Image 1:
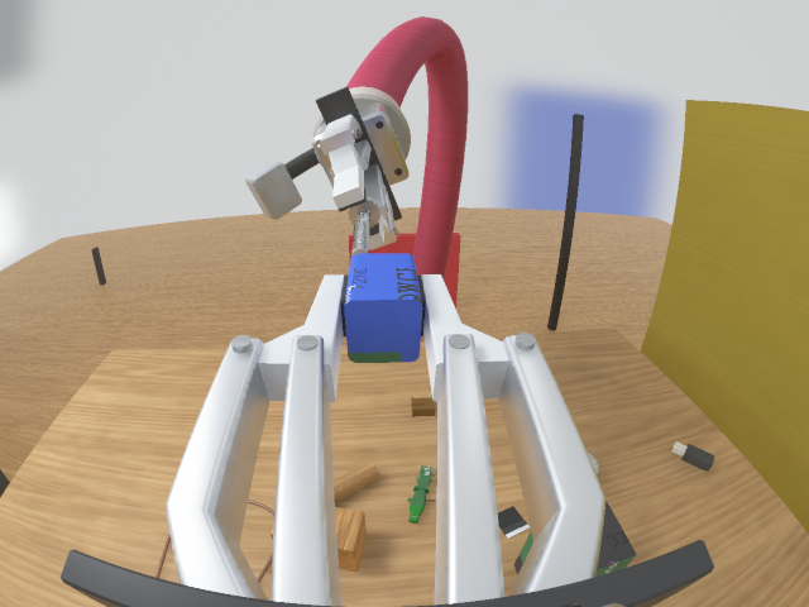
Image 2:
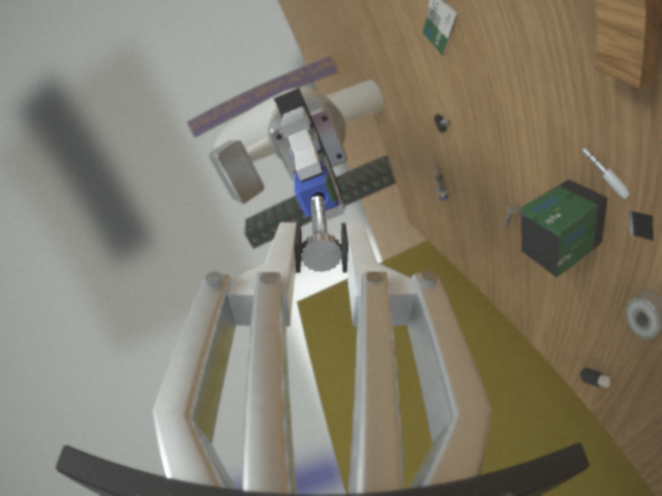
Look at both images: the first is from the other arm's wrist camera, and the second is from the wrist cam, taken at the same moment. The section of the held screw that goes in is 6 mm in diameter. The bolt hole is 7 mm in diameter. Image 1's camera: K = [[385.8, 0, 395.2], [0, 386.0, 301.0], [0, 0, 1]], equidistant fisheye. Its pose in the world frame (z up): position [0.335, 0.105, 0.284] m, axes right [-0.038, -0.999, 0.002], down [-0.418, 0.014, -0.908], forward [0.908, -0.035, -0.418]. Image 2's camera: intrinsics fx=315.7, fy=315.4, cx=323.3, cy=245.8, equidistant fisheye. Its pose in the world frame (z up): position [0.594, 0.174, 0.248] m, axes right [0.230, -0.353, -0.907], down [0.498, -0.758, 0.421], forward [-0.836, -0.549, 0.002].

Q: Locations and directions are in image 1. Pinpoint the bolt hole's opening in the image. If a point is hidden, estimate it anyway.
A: [383, 281]
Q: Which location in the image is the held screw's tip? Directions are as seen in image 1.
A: [359, 255]
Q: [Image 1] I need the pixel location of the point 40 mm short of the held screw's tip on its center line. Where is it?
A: [364, 211]
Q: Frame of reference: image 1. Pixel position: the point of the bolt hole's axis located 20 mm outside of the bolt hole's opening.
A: [382, 252]
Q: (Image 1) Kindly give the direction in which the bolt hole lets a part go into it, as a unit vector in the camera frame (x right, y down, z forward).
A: [0.04, 0.55, -0.83]
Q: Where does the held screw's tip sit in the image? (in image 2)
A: [317, 201]
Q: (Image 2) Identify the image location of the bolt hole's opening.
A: [319, 198]
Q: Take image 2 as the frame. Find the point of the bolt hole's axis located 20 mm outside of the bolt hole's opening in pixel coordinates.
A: [322, 217]
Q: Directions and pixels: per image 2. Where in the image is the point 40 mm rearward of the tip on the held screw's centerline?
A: [321, 254]
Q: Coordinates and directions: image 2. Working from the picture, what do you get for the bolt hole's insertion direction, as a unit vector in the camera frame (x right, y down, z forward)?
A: [-0.09, -0.56, 0.83]
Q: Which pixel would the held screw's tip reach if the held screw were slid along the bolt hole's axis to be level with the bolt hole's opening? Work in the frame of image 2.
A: [314, 185]
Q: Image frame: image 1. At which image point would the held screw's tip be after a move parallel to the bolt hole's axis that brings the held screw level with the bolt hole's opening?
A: [357, 283]
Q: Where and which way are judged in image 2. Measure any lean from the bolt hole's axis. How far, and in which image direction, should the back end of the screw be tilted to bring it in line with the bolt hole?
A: 2.5° to the right
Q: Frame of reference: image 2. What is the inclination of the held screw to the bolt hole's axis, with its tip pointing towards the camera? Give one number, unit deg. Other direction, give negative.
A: 1.2
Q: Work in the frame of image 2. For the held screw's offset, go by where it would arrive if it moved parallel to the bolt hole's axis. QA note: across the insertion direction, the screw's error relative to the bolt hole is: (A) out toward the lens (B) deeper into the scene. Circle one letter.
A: A
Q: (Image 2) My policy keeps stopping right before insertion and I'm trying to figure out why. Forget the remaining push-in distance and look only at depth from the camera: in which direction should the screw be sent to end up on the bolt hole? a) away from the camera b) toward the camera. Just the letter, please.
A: a
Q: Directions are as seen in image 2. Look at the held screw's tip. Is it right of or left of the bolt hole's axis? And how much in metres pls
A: left, 0.001 m
